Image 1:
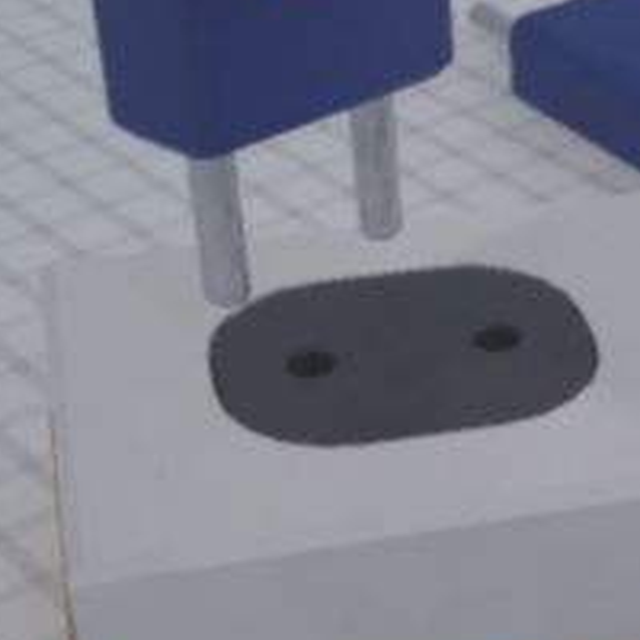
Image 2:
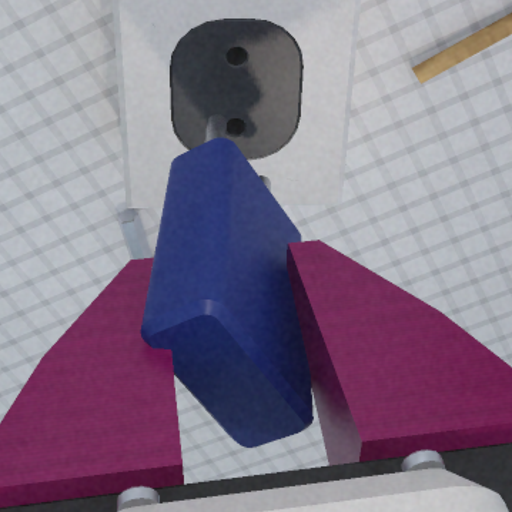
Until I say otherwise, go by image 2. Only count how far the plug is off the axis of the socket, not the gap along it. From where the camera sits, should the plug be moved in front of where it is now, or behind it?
in front
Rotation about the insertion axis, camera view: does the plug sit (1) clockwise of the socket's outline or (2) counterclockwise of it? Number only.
2
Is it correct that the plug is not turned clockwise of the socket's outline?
Yes
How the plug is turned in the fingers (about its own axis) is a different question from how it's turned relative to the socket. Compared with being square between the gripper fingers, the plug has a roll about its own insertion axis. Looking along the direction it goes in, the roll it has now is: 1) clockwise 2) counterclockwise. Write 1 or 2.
2
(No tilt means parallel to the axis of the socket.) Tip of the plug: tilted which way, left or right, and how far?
5.6° to the right
